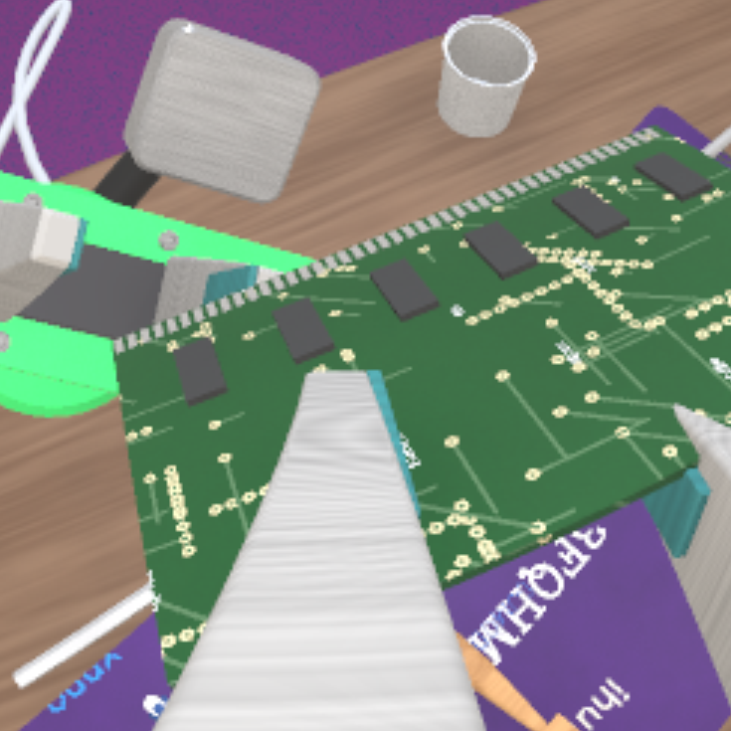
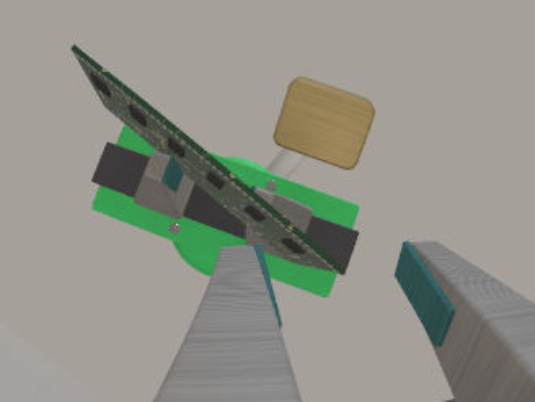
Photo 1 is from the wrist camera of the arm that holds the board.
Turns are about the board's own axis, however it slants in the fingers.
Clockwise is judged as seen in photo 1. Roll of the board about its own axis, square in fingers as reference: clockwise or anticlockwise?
anticlockwise
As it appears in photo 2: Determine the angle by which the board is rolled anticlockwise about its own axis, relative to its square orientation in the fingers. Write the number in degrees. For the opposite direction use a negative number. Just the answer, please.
-19
